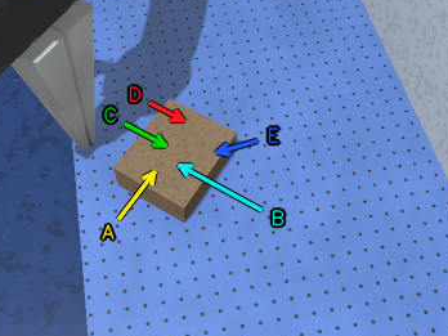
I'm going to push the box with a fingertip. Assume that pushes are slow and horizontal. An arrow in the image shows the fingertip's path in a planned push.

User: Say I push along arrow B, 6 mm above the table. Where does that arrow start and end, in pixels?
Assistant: From (261, 209) to (180, 165)

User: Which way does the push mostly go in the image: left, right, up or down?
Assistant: left

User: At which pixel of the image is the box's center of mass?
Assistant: (176, 159)

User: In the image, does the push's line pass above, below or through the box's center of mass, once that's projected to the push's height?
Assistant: Through it

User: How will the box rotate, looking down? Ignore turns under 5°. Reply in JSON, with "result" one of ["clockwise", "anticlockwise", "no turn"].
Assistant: {"result": "no turn"}
